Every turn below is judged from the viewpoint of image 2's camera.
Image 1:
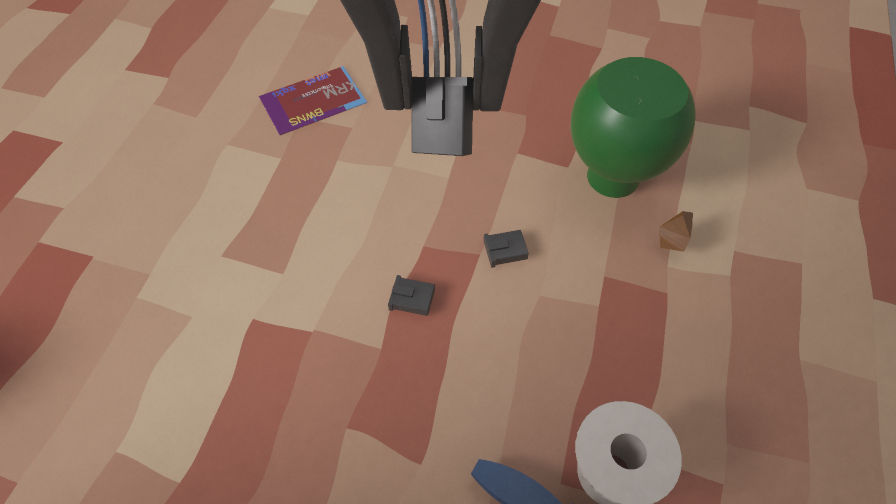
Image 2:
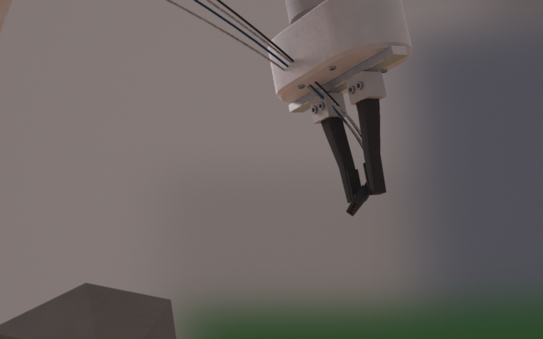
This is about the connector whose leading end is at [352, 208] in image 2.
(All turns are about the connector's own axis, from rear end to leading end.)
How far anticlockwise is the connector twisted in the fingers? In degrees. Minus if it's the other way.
26
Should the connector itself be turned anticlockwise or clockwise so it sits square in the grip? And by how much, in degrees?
clockwise, 26°
